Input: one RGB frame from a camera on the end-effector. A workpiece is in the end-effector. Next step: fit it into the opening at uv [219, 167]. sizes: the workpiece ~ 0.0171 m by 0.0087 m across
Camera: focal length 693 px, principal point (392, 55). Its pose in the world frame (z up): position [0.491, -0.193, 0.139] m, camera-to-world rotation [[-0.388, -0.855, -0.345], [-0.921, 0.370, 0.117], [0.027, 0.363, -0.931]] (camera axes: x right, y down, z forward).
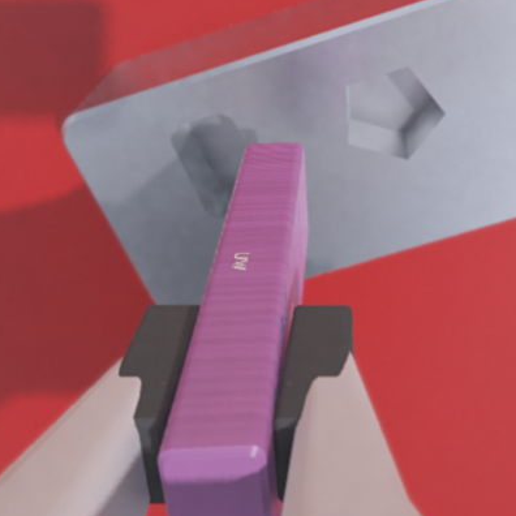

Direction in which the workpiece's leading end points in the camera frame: [-0.06, -0.37, 0.93]

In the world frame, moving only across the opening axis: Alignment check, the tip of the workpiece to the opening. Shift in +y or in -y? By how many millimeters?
15.8 mm +y

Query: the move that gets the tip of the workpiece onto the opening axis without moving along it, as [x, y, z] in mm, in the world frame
[-2.1, 15.8, 0.0]

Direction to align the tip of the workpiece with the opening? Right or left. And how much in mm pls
10.3 mm left

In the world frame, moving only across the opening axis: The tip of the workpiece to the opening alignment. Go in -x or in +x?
-x

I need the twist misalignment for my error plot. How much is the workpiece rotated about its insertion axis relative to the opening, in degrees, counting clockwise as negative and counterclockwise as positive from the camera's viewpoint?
-18°

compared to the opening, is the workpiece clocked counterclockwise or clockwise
clockwise

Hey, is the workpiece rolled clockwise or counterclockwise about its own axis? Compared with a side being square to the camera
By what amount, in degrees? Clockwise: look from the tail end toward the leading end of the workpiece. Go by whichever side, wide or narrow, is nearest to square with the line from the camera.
12° counterclockwise
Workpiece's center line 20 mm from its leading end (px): (262, 276)
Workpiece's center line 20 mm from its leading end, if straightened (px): (257, 275)

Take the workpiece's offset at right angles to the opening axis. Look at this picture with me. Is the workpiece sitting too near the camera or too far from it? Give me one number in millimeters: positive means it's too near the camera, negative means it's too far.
+12.2 mm
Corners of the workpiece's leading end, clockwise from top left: (248, 144), (300, 143), (305, 232), (256, 233)
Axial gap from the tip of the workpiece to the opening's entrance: 20.7 mm
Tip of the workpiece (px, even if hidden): (277, 189)
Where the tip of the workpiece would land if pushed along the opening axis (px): (292, 128)
